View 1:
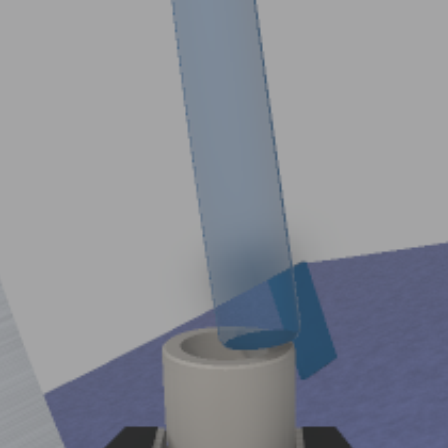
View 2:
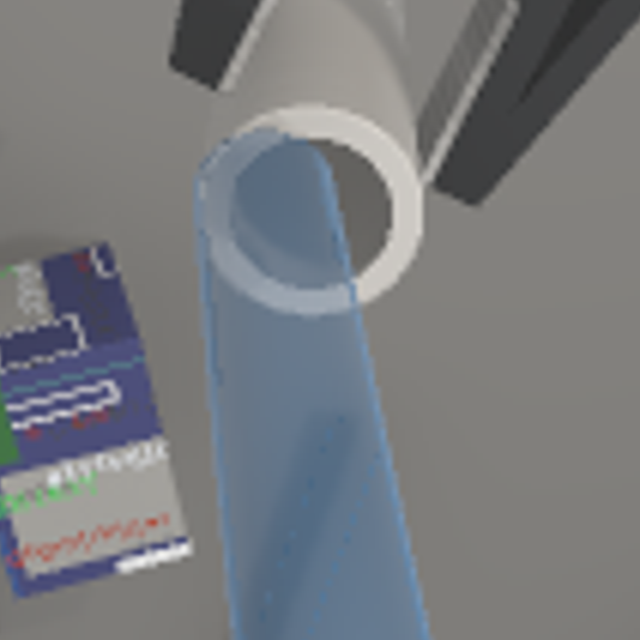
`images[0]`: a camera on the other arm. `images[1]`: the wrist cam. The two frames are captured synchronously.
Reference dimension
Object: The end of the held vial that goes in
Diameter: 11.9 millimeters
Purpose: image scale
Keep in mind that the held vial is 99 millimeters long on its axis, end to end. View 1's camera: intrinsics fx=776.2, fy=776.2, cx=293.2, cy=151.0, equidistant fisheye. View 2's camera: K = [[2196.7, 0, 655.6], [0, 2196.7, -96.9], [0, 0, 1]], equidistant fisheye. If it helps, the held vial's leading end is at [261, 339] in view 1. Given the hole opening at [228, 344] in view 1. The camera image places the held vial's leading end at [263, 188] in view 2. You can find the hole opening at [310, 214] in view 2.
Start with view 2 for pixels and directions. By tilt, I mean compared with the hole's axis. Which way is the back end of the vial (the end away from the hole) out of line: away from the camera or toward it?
Away from the camera
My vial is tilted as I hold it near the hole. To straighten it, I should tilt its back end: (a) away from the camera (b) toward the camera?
b
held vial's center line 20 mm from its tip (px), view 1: [240, 201]
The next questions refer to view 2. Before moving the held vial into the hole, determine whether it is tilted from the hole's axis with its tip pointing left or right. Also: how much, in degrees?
5 degrees left
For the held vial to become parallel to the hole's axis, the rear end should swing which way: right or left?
left
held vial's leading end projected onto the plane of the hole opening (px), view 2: [263, 184]
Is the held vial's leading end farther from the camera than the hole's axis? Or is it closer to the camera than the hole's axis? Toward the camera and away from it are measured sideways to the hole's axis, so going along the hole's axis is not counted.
closer
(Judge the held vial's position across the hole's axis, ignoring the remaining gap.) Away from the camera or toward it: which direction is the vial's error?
Toward the camera.
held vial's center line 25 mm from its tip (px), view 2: [285, 348]
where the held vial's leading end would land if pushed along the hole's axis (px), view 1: [261, 345]
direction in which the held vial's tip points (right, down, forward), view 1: [0.14, 0.99, 0.01]
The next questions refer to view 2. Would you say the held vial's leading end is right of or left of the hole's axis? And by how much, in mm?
4.1 mm left
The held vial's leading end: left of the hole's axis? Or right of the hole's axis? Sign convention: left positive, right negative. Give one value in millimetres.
4.1
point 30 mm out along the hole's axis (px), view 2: [308, 370]
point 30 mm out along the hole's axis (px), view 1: [224, 135]
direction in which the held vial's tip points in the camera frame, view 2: [-0.22, -0.35, 0.91]
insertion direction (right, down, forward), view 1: [0.00, 1.00, 0.07]
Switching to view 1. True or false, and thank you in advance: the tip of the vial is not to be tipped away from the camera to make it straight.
False
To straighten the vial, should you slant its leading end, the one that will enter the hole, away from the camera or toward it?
away
